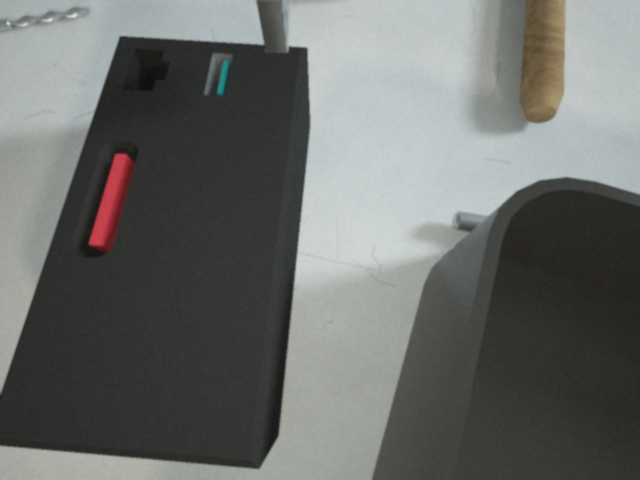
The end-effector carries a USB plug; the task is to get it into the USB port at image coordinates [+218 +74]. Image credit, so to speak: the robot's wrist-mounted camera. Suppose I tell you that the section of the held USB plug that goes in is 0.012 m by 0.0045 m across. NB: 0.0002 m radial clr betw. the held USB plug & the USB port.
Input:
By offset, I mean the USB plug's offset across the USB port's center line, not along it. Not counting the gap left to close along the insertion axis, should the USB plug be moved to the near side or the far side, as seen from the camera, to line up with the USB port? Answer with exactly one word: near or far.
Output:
far
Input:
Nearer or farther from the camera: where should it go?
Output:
farther
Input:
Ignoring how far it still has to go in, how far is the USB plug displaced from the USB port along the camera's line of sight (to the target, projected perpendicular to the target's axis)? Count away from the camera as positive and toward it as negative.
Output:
-4.4 mm
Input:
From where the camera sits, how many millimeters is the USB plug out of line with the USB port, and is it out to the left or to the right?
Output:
14.7 mm, to the right
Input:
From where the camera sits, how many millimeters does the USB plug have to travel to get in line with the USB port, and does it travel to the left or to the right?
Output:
14.7 mm, to the left
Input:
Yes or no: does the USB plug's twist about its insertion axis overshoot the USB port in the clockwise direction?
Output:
No
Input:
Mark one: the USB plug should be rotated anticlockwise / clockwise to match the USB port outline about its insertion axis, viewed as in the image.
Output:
clockwise
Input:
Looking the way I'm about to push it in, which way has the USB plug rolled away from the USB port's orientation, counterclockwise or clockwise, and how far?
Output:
Counterclockwise, 4°.
